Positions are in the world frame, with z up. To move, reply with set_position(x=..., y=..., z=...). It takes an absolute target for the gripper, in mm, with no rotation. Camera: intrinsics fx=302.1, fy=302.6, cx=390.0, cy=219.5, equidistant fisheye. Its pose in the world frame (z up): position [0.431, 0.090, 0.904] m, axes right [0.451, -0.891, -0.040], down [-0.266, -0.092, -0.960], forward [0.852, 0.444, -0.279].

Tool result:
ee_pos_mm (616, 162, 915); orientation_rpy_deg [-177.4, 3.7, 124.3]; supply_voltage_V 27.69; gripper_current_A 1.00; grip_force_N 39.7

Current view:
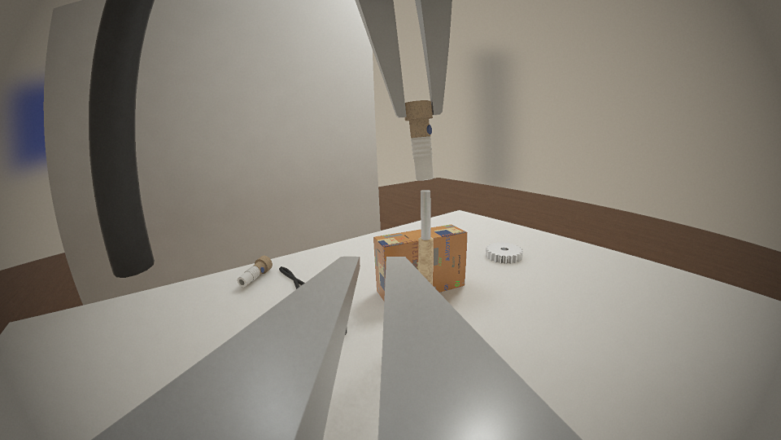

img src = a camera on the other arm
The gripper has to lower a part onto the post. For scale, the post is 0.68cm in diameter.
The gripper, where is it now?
(616, 162, 915)
